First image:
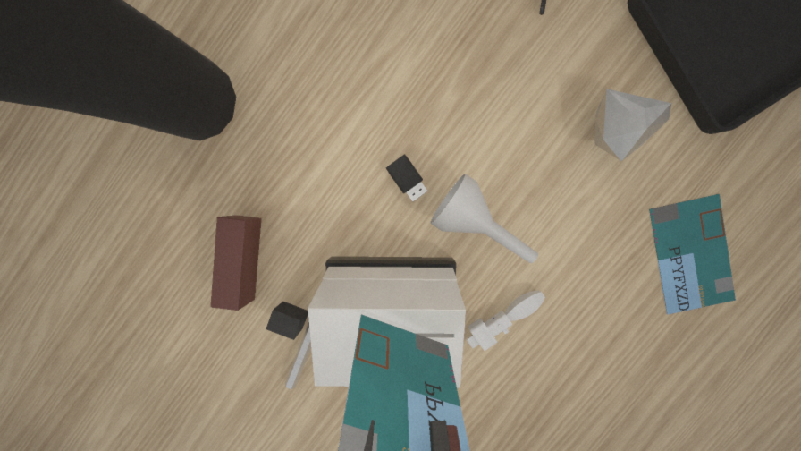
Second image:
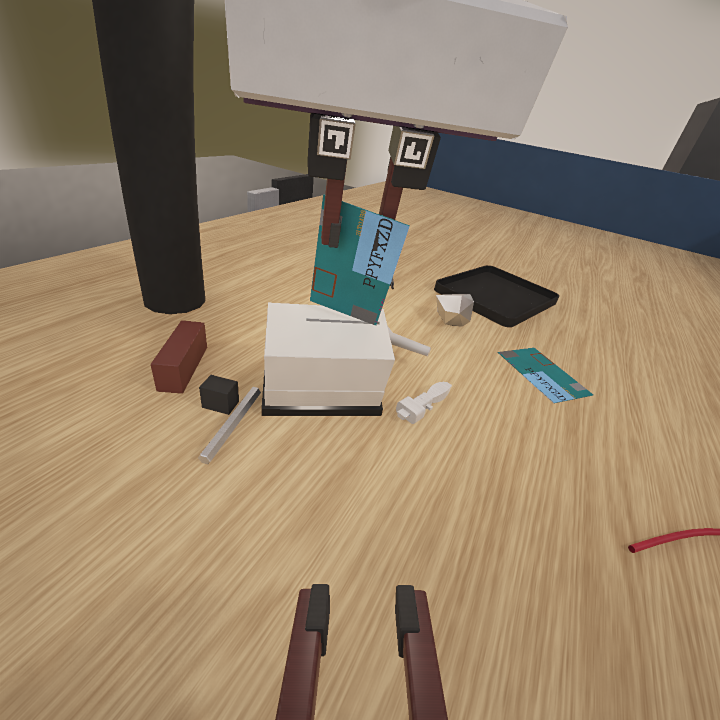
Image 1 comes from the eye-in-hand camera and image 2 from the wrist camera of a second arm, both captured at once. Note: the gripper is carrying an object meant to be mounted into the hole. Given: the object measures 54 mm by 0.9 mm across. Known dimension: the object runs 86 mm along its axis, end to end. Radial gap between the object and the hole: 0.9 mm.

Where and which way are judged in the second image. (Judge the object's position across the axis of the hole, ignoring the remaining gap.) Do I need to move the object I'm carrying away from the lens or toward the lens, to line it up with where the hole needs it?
I need to move it toward the lens.
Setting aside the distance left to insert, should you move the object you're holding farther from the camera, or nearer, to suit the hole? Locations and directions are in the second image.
Nearer
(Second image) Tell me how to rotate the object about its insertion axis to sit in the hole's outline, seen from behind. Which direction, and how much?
Counterclockwise, 23.5 degrees
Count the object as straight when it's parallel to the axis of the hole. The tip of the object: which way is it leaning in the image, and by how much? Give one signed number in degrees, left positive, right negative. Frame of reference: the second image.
2.1°
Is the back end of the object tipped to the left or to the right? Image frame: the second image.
right
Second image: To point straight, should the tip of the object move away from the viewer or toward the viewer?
toward
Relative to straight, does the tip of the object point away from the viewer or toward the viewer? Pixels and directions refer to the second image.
away
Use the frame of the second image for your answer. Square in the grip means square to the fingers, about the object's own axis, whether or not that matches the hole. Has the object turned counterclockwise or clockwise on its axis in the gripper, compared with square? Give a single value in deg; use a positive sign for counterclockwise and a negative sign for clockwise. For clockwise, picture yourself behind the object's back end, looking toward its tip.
-23.6
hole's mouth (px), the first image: [406, 335]
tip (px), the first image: [405, 330]
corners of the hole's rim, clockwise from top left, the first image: [358, 333], [454, 334], [453, 338], [358, 337]
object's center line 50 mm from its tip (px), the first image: [408, 407]
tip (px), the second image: [343, 313]
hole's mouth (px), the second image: [343, 321]
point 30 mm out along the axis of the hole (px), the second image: [349, 289]
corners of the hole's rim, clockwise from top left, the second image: [306, 318], [379, 321], [379, 324], [306, 320]
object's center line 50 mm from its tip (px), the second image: [355, 259]
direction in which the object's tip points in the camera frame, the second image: [-0.19, 0.60, 0.77]
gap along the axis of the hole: 3.1 mm
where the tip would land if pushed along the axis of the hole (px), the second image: [342, 316]
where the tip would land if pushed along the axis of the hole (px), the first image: [405, 327]
